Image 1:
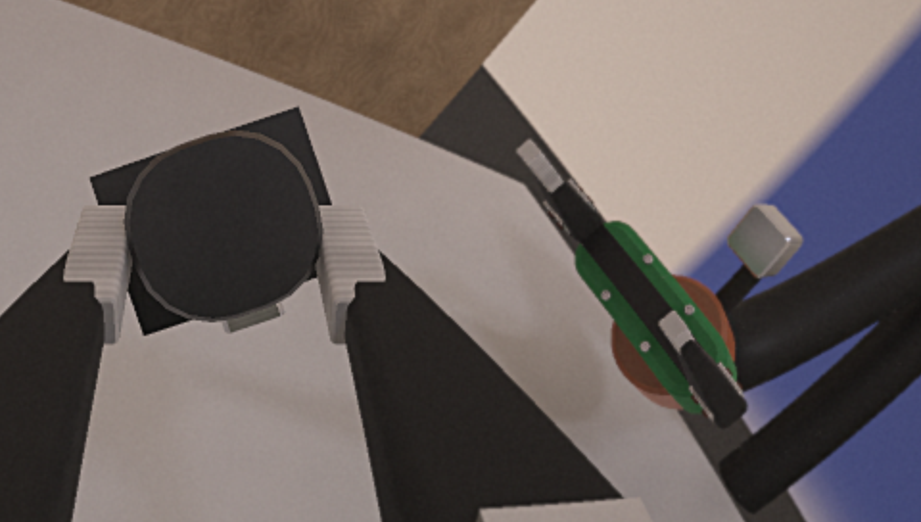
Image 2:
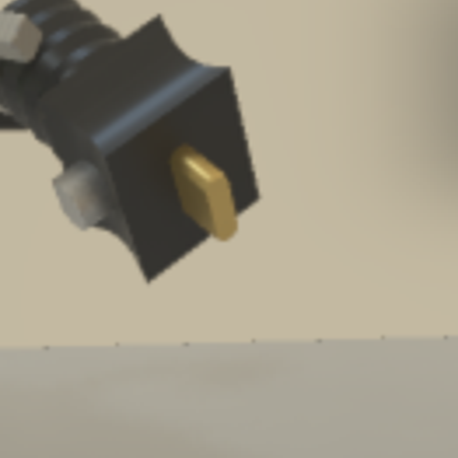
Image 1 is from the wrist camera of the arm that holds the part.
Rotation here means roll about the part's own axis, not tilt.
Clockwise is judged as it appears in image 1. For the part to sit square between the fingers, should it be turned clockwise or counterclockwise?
Clockwise
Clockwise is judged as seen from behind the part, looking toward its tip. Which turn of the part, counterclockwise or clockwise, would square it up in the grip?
Clockwise
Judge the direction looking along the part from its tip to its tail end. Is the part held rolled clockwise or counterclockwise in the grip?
Clockwise
